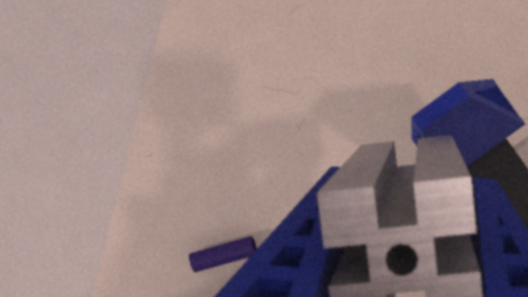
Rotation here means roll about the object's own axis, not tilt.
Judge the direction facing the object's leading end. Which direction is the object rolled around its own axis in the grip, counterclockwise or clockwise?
Clockwise
